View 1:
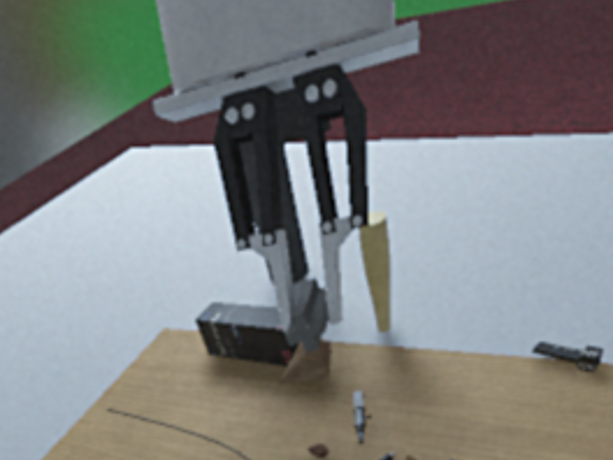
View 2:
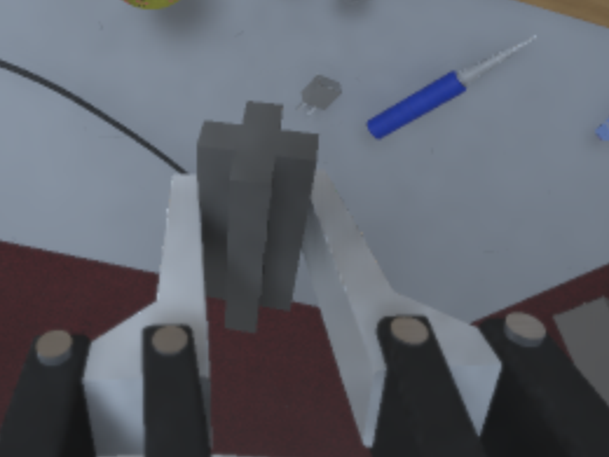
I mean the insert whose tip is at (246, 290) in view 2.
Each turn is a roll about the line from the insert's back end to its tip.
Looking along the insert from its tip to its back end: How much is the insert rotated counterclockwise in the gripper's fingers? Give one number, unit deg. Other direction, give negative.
14

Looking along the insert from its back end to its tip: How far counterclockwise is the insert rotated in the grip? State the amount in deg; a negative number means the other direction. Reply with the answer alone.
-14

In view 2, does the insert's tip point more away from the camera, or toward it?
away

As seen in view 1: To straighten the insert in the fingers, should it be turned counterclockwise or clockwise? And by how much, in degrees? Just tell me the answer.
clockwise, 14 deg

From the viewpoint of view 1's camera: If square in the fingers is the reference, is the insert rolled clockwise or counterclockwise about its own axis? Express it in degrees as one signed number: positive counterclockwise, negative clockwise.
14
